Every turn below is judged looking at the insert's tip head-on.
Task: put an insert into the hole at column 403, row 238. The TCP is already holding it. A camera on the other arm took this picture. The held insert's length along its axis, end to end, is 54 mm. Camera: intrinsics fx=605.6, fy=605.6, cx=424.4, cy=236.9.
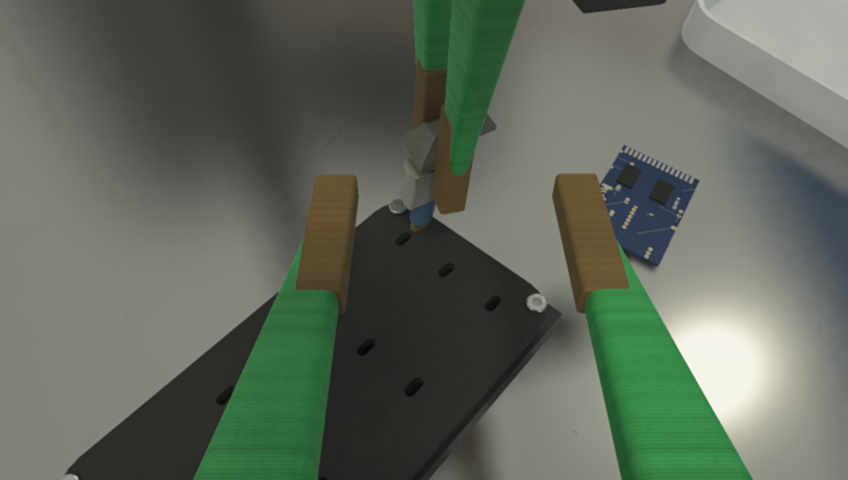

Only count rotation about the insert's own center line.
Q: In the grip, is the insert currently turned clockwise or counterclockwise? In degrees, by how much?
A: Clockwise, 15 degrees
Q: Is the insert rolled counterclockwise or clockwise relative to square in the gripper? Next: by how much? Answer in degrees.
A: Clockwise, 15 degrees
